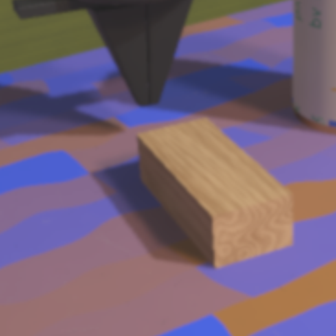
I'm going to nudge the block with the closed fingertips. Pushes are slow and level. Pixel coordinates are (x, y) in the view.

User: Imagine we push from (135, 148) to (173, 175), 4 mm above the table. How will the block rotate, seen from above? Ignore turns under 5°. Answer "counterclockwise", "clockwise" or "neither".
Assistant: neither
